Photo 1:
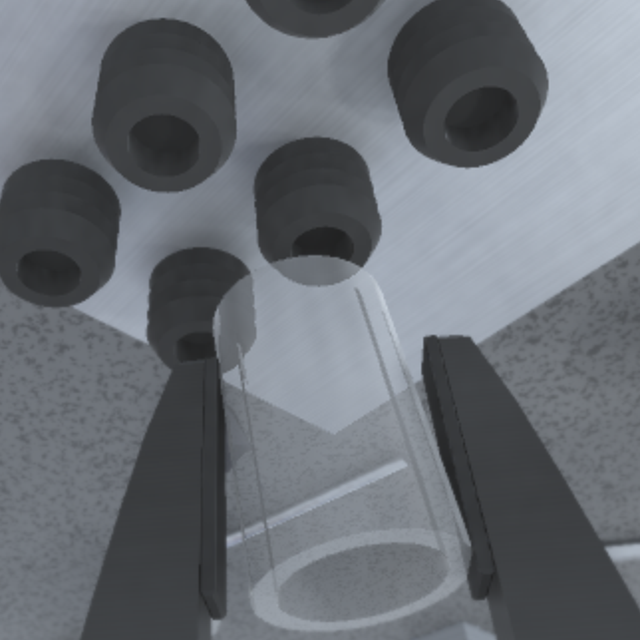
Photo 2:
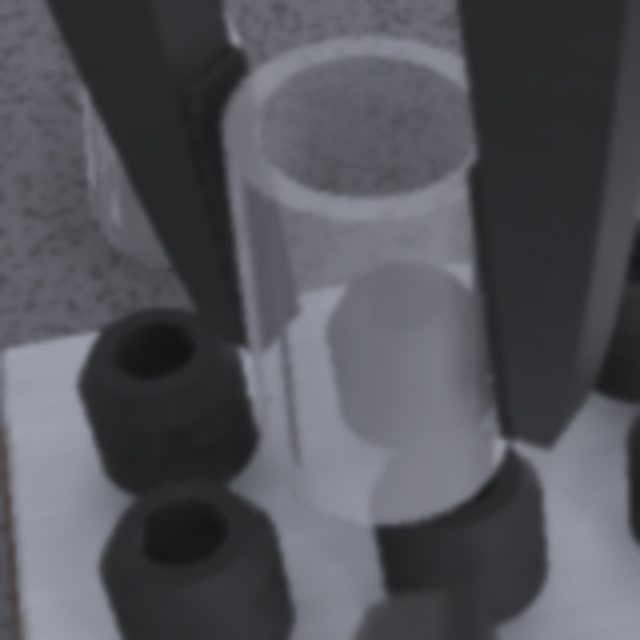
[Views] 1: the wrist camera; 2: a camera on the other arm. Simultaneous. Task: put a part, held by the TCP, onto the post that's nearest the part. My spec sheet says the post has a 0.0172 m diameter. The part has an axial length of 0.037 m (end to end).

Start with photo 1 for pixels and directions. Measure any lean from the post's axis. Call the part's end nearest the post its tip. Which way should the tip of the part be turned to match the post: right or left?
Right
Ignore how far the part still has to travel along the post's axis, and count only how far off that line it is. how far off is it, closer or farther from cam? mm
farther, 4 mm
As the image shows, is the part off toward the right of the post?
No
